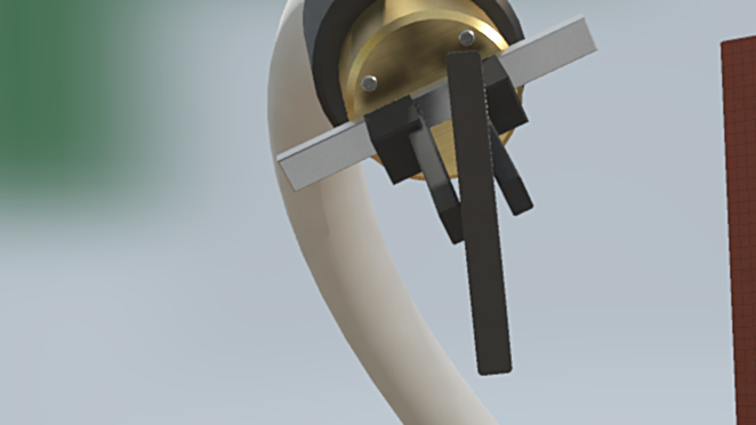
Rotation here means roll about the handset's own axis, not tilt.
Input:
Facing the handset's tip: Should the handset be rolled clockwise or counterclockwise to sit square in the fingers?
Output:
Counterclockwise

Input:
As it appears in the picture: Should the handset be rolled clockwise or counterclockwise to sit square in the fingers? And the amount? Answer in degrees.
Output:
19.6° counterclockwise
